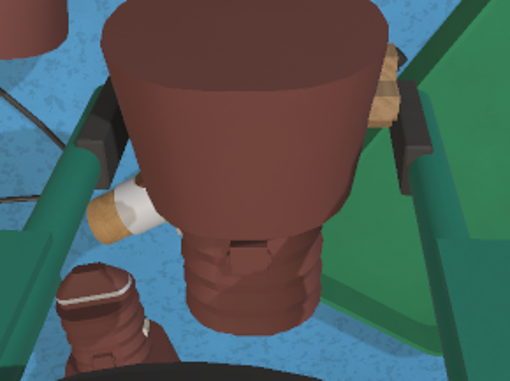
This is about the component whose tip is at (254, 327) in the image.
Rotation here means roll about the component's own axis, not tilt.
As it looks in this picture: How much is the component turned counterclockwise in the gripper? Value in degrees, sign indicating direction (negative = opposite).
2
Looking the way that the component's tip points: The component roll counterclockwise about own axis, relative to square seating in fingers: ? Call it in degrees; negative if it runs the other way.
2
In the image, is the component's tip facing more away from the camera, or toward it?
Away
